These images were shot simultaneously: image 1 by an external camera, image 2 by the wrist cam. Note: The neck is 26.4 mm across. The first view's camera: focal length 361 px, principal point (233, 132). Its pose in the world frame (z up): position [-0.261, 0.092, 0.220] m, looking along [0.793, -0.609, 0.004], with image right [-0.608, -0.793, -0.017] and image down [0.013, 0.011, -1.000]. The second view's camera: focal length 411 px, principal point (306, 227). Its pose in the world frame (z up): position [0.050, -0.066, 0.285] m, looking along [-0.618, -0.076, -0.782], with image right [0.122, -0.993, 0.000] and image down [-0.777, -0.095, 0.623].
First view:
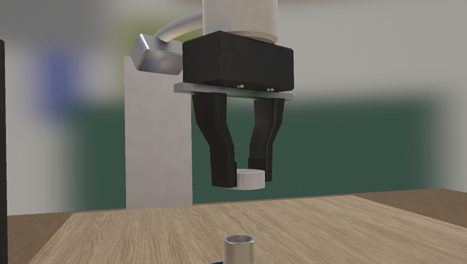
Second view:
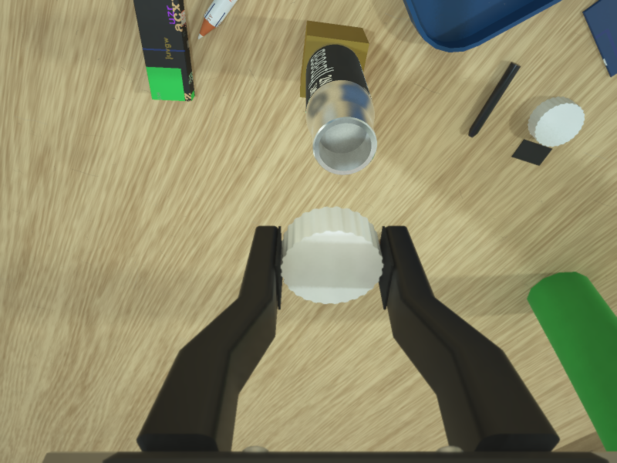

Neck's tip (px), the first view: (239, 238)
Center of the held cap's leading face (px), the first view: (243, 186)
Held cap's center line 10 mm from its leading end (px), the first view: (243, 173)
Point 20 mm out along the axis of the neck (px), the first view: (238, 214)
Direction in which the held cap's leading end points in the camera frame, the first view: [0.00, 1.00, 0.00]
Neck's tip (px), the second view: (344, 148)
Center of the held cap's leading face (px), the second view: (329, 245)
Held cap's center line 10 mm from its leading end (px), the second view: (331, 265)
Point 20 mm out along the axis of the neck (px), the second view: (348, 173)
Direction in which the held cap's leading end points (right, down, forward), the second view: [-0.01, -0.63, 0.77]
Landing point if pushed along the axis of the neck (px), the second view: (325, 176)
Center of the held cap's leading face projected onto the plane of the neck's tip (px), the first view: (244, 244)

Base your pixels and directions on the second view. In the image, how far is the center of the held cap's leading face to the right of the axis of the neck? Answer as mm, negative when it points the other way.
-9.4

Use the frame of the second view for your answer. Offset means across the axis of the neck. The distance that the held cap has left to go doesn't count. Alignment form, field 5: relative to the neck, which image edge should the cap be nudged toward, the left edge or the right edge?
Right edge

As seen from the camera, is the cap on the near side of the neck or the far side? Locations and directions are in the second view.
far

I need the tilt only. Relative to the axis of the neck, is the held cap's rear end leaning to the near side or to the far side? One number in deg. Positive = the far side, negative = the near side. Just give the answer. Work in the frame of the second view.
1

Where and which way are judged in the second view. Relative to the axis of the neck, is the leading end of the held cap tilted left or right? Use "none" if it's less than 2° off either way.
none

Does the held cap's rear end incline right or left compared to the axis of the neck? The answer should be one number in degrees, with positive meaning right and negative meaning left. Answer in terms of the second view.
0

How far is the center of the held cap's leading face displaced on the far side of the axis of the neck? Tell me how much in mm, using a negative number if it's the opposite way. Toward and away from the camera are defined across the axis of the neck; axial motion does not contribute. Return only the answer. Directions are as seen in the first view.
-14.9

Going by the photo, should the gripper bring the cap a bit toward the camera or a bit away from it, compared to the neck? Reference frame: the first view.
A bit away from the camera, 14.9 mm.
